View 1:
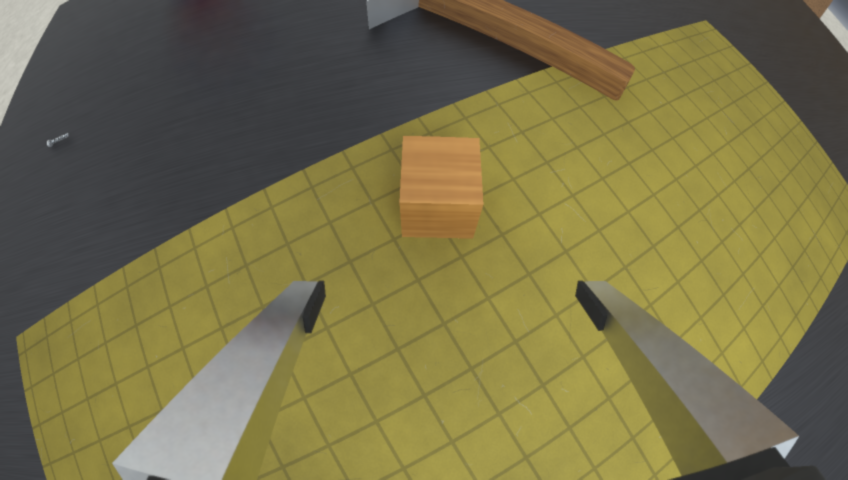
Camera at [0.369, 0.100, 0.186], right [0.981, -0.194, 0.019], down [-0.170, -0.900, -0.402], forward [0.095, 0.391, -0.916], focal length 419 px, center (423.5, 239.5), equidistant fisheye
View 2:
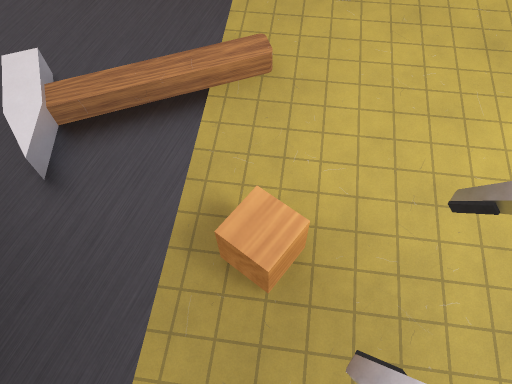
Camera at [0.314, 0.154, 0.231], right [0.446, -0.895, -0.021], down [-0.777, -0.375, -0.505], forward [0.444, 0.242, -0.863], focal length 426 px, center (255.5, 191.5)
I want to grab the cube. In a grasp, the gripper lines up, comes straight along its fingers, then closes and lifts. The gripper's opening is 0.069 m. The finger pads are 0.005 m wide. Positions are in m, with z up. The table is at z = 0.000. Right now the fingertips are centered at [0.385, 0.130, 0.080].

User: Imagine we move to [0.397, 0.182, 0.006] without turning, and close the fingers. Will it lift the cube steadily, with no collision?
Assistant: Yes.

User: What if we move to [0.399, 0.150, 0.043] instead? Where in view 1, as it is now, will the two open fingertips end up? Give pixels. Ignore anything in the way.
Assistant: [379, 261] and [561, 261]

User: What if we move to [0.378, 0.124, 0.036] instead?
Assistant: [335, 341] and [523, 341]

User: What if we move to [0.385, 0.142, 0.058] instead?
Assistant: [336, 273] and [544, 274]

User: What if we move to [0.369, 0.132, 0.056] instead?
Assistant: [295, 312] and [506, 314]

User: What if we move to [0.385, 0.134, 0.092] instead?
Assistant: [314, 258] and [586, 259]

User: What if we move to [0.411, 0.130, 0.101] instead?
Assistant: [424, 240] and [687, 241]

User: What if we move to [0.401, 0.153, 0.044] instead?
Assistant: [382, 249] and [563, 250]
